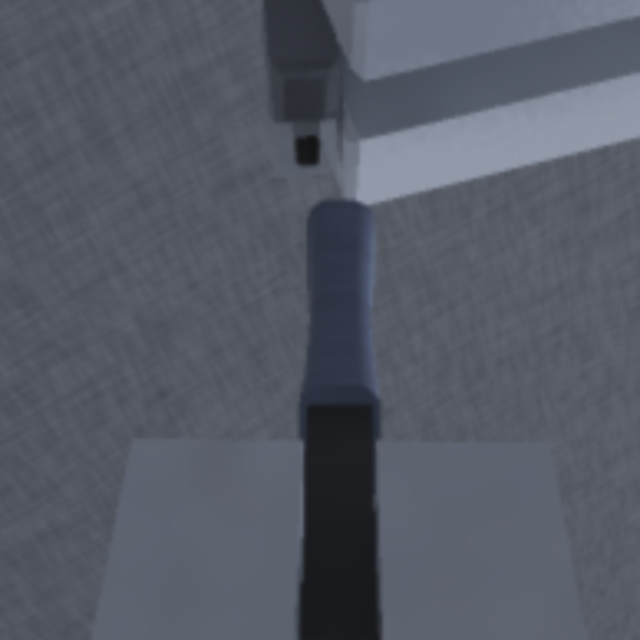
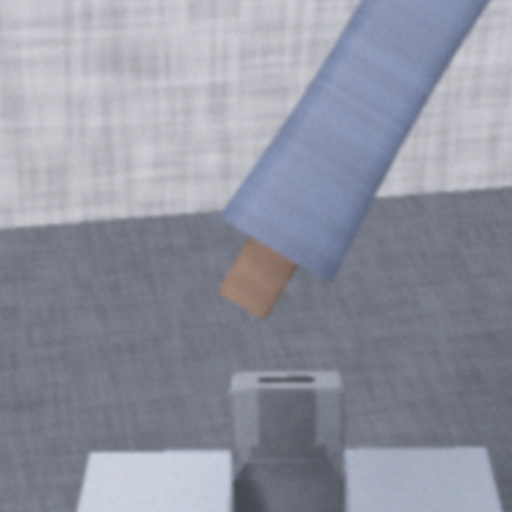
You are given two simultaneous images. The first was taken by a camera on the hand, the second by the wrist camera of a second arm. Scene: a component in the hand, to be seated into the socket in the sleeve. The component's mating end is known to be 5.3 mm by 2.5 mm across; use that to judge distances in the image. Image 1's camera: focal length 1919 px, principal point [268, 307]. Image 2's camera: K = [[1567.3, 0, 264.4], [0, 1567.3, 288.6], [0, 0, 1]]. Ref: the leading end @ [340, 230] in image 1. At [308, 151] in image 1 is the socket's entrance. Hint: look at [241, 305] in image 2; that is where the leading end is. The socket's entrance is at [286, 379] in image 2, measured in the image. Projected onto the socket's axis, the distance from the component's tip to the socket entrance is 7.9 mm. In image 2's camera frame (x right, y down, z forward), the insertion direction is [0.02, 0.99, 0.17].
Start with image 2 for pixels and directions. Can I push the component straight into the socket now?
No. Swing the component's rear end 32° to the left and 5° toward the viewer, pivoting on its leading end. Shift the component 4.2 mm to the right and 3.1 mm away from the viewer. Then slide it straight in.
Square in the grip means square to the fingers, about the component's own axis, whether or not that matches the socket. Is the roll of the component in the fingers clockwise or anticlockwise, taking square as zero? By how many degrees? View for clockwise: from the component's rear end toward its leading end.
0°
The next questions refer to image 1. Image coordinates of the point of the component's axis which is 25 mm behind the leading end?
[340, 329]
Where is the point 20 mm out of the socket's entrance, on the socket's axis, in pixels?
[320, 303]
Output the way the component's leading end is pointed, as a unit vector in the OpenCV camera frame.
[0.04, -0.43, 0.90]
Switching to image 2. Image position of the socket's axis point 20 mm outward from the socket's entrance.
[283, 172]
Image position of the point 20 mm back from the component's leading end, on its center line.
[352, 120]
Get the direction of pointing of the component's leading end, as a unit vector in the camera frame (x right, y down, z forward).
[-0.51, 0.86, 0.07]
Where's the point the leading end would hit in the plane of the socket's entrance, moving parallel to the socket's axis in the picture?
[243, 387]
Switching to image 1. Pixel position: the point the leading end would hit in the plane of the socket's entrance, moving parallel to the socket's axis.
[335, 172]
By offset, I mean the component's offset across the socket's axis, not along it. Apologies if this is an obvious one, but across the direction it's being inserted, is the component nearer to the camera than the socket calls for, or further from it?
further
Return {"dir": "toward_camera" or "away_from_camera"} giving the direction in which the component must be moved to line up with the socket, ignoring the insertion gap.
{"dir": "toward_camera"}
